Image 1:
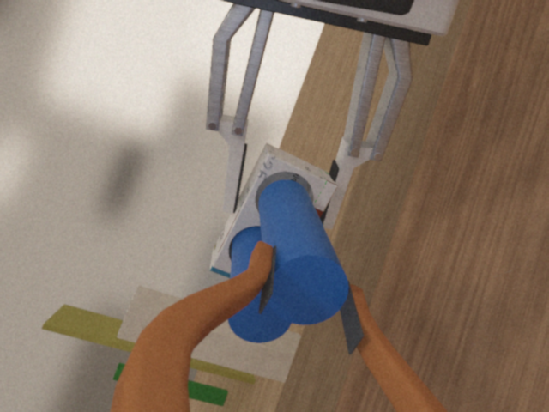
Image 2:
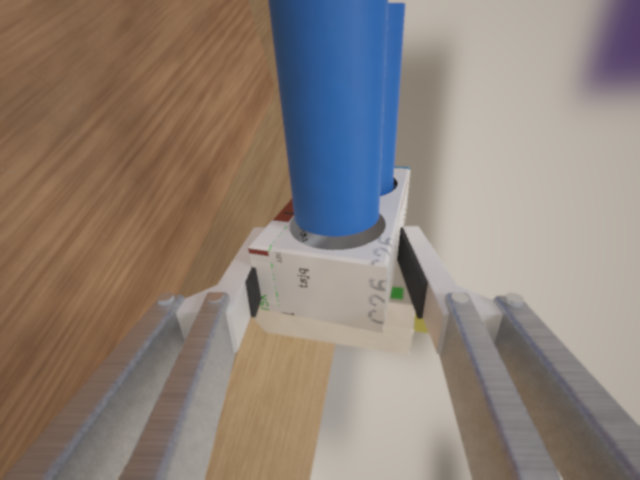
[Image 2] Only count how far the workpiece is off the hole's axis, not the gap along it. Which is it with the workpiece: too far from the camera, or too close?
Too far from the camera, 2.1 mm.

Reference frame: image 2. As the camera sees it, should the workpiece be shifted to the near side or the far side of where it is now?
the near side

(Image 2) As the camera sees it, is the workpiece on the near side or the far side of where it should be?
the far side
